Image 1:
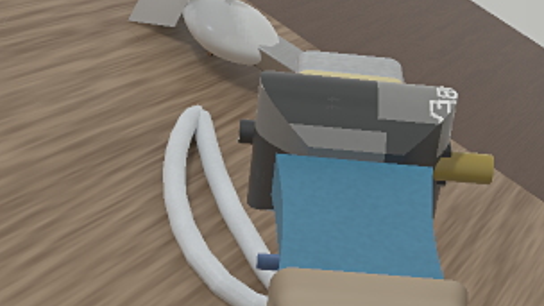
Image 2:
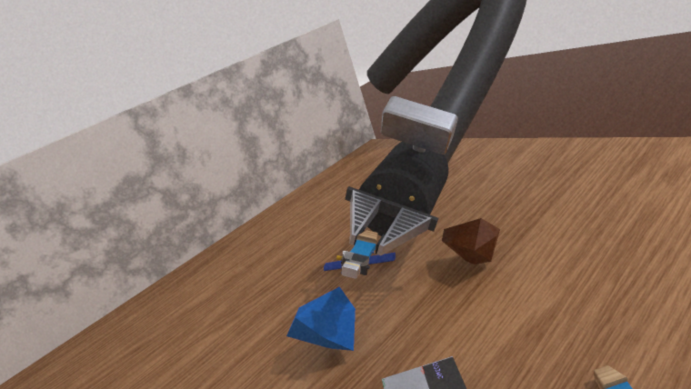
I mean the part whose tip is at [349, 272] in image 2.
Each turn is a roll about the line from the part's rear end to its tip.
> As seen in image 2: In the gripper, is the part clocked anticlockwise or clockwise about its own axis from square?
anticlockwise
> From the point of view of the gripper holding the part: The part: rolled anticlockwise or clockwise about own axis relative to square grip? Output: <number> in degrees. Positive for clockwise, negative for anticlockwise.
8
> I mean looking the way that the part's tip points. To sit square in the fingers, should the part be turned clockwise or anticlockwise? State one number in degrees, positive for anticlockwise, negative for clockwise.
8
